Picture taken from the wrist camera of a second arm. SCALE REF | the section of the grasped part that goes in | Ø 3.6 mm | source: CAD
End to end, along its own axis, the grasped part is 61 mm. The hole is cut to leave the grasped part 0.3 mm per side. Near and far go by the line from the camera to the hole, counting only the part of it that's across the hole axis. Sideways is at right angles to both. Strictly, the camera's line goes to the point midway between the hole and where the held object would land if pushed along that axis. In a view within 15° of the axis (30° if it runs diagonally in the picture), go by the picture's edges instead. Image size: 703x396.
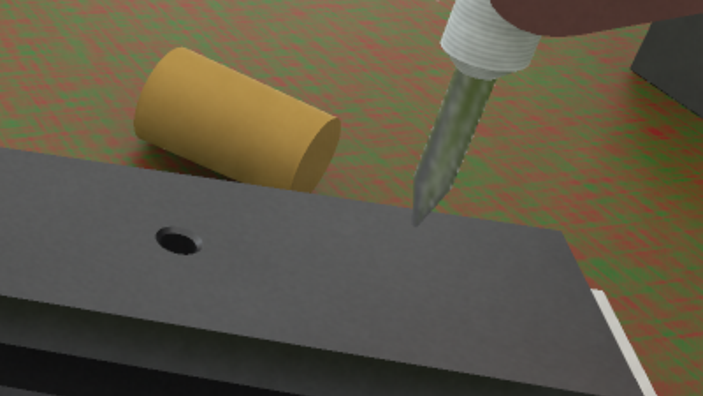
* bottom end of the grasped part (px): (415, 225)
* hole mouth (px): (179, 240)
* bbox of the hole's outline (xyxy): [160, 229, 197, 251]
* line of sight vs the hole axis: 55°
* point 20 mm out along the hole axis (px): (219, 83)
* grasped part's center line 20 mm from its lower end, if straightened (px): (485, 50)
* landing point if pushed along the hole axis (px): (386, 295)
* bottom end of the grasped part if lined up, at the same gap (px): (196, 171)

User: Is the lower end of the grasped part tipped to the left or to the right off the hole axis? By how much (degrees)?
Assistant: 0°
